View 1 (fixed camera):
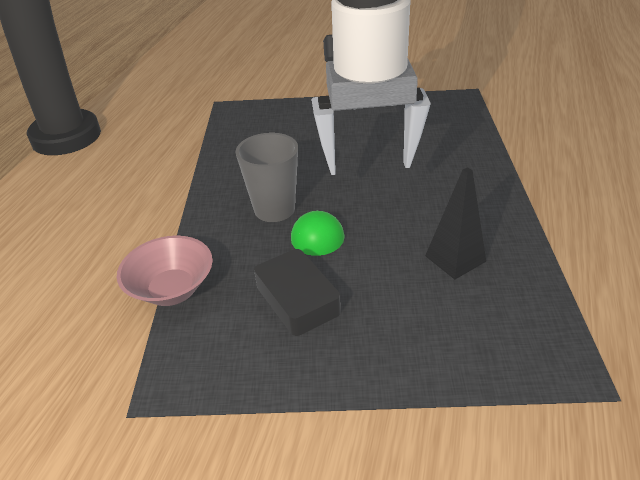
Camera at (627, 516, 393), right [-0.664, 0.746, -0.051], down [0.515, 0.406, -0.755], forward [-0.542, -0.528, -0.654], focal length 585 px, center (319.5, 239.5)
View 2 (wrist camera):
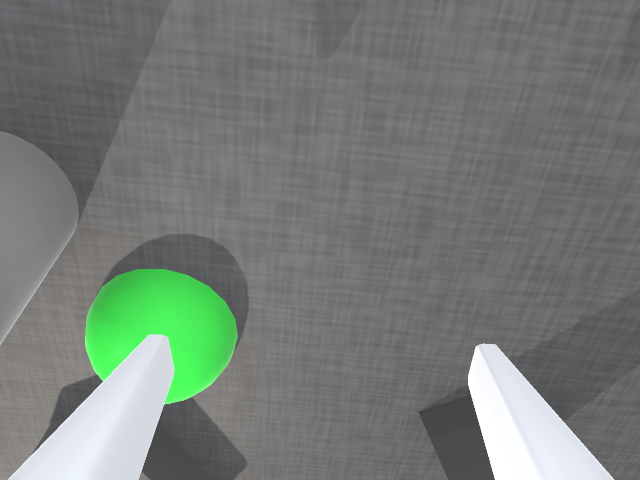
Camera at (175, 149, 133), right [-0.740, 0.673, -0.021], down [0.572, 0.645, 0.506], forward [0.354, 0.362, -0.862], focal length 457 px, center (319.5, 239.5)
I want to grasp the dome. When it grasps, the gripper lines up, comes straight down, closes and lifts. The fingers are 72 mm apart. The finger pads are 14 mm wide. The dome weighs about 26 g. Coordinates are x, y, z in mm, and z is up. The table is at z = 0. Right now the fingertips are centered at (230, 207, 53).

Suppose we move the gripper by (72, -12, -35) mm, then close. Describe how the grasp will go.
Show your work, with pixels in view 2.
Open fingertips: (48, 362) and (251, 367)
Their height above the table: 18 mm
Way in: clear.
The fingers overlap it by 10 mm from their tips.
They meet a corner or a slope.
That's too steep for friction to hold.
Answer: It slips out of the fingers as they lift.
